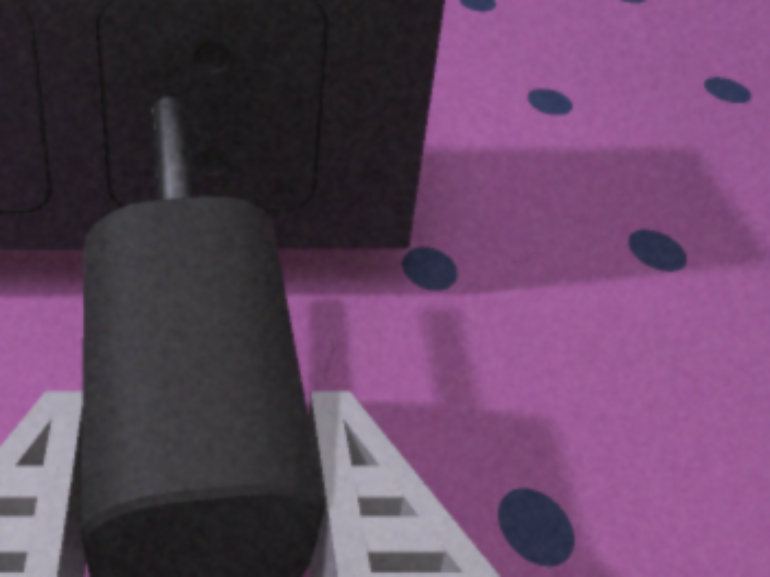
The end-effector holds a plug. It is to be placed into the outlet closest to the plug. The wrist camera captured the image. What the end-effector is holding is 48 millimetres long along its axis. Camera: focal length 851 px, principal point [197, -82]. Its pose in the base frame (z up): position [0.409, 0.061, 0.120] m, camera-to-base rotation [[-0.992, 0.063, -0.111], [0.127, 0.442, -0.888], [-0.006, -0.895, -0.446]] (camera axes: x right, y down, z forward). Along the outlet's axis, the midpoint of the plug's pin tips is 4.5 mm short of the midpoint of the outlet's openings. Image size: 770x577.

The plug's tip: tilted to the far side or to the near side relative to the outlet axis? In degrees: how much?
near side, 11.2 degrees
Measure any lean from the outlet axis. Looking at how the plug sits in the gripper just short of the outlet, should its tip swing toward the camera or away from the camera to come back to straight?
Its tip should swing 11.2° away from the camera.
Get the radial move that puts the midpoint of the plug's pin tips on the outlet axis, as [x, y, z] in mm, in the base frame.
[-6.0, 0.8, 3.0]
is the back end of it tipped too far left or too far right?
right
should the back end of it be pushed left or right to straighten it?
left
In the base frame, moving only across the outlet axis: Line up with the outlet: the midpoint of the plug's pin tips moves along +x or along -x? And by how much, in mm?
-x, 6.0 mm
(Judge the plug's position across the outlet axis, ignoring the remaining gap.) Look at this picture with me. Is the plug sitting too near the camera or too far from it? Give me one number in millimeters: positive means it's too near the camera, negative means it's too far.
-3.1 mm
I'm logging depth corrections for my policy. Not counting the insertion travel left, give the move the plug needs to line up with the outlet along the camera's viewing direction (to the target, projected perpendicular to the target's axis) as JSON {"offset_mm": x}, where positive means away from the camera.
{"offset_mm": -3.1}
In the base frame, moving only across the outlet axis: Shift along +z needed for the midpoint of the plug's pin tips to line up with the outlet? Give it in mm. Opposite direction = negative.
+3.0
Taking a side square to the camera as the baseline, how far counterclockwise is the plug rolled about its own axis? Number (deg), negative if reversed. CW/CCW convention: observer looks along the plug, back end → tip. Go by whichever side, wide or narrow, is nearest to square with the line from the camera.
-2.4
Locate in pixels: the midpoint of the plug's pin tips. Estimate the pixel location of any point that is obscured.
[169, 149]
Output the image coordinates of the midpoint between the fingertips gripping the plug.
[197, 442]
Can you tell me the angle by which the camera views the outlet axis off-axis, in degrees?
39.3 degrees
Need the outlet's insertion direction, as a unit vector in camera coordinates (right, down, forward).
[0.00, -0.45, 0.89]
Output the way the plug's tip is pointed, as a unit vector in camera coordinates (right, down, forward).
[-0.10, -0.61, 0.79]
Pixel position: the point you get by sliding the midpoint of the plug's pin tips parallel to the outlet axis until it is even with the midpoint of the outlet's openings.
[170, 128]
